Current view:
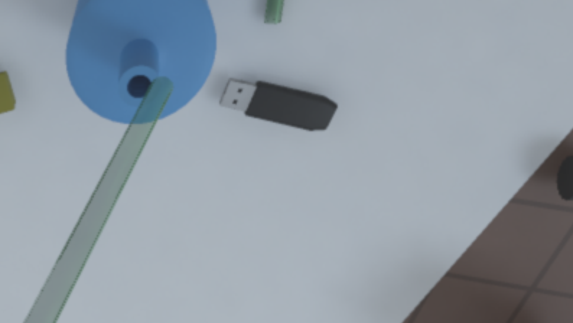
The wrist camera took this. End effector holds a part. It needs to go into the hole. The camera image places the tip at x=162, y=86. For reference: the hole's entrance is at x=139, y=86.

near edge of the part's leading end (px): x=161, y=76
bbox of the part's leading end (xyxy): [151, 76, 173, 96]
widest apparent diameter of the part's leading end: 23 px
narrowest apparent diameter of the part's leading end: 20 px
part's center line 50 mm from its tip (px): x=110, y=186
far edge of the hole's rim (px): x=139, y=98
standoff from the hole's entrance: 9.8 mm
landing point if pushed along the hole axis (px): x=161, y=76
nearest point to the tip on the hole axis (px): x=139, y=96

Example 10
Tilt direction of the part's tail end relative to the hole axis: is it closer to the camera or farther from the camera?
farther

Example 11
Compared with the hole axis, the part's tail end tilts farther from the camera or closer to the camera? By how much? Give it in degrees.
farther, 12°

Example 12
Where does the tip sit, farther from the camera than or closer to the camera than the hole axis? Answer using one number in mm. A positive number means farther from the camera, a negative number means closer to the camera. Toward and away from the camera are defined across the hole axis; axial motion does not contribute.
-2.3

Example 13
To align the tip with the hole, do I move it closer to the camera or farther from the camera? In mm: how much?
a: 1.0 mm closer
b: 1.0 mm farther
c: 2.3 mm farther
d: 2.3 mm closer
c

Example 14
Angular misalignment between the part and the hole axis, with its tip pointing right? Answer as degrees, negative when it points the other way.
17

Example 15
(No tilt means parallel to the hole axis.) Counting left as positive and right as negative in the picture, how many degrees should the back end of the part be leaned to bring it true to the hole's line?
-17°
